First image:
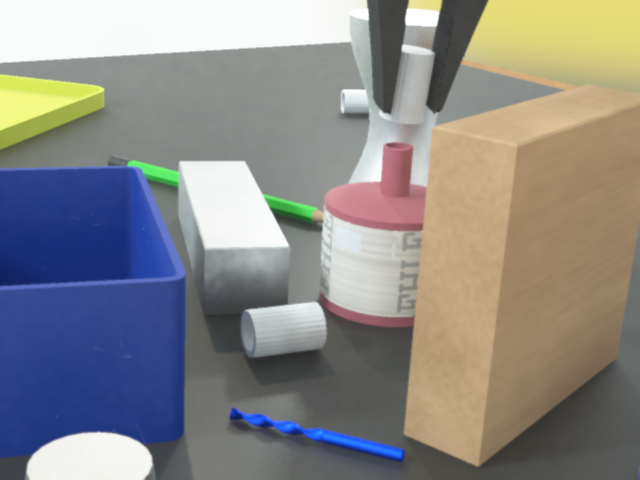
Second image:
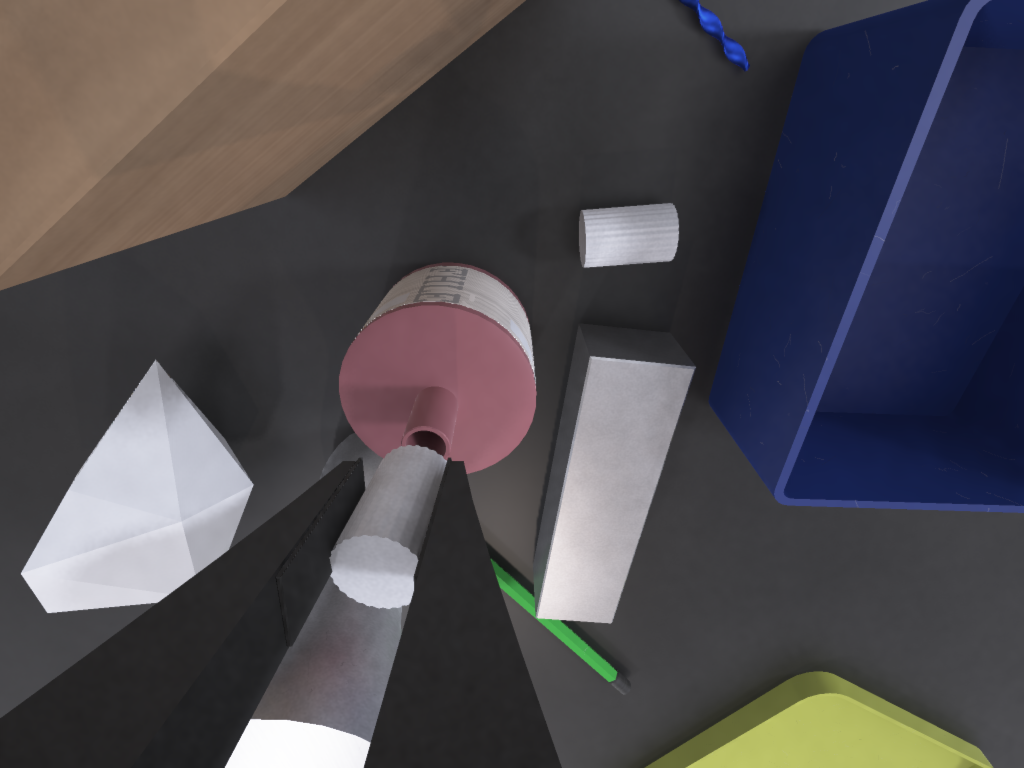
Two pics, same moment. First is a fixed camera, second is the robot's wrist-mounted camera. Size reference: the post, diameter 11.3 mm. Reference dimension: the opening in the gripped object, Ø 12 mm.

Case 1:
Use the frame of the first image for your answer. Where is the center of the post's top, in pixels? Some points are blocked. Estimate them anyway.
x=398, y=145

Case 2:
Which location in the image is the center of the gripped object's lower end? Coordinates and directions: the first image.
x=400, y=117

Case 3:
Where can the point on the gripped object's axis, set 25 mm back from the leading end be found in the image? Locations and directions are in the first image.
x=412, y=50

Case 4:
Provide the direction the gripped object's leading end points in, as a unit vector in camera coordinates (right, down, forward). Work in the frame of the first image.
[-0.14, 0.92, 0.36]

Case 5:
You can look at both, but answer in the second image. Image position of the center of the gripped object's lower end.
x=417, y=477

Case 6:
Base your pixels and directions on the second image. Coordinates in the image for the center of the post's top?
x=425, y=447

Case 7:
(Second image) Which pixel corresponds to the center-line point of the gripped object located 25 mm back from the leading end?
x=377, y=572

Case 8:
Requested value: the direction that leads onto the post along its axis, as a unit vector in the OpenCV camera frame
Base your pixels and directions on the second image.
[0.00, -0.48, 0.88]

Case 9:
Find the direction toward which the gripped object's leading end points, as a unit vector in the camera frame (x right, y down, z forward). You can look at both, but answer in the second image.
[0.08, -0.43, 0.90]

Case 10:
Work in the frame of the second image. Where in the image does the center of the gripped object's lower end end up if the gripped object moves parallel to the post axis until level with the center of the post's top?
x=425, y=447

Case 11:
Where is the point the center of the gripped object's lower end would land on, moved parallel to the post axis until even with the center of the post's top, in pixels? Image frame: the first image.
x=398, y=145

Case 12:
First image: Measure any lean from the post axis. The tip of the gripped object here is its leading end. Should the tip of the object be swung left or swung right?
It should be swung right.

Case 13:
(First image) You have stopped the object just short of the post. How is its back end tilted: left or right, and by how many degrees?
Right, 5°

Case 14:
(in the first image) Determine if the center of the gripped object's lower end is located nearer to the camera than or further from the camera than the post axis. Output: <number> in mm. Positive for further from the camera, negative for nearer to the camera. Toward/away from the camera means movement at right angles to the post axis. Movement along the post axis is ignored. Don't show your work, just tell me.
0
